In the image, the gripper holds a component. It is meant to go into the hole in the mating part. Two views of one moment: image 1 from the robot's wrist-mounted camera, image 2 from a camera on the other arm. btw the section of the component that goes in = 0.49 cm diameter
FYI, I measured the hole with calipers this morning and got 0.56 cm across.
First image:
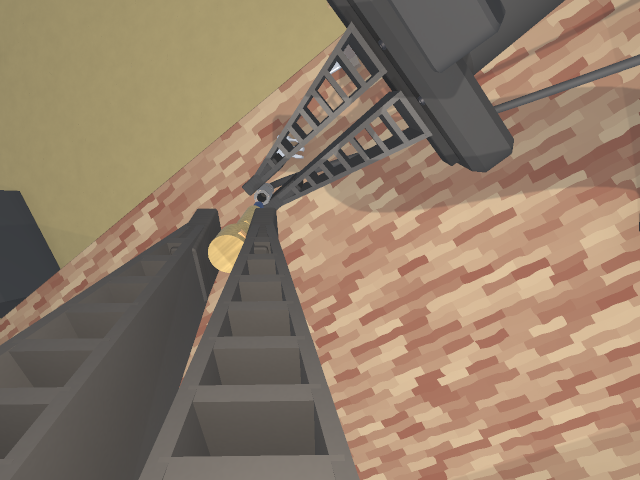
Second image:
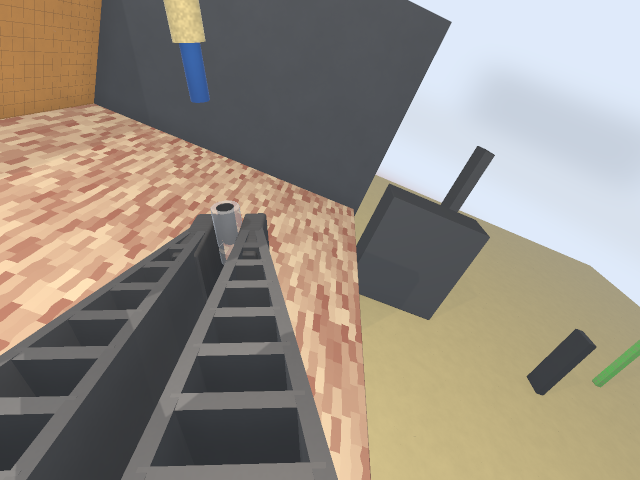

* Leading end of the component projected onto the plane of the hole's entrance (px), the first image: (267, 191)
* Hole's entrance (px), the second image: (224, 207)

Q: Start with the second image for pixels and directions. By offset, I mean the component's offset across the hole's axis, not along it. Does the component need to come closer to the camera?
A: No.

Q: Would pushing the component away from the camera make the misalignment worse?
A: No
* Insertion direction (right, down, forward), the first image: [-0.01, -0.35, 0.94]
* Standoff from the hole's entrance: 35.2 mm
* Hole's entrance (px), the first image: (261, 197)
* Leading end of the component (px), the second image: (200, 100)
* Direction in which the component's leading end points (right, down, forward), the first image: [-0.01, -0.35, 0.94]
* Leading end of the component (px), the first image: (258, 206)
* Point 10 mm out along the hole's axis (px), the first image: (259, 201)
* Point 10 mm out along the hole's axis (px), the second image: (219, 179)
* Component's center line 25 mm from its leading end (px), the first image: (249, 220)
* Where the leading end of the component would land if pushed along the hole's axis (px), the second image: (222, 215)
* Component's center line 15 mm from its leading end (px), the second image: (187, 34)
